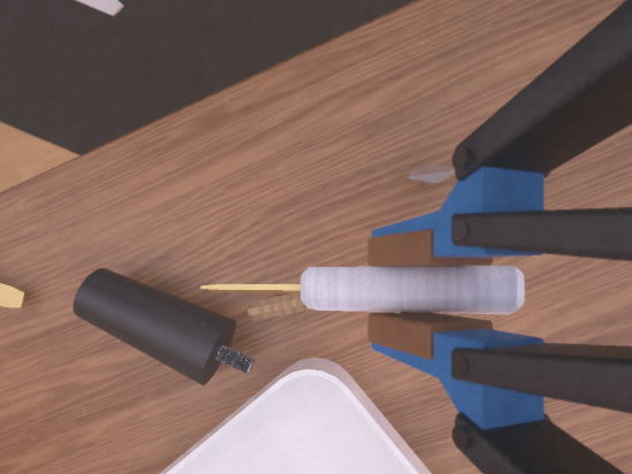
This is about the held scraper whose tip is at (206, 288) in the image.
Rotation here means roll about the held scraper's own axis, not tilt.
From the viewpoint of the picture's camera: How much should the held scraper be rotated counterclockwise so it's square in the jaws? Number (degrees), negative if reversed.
8
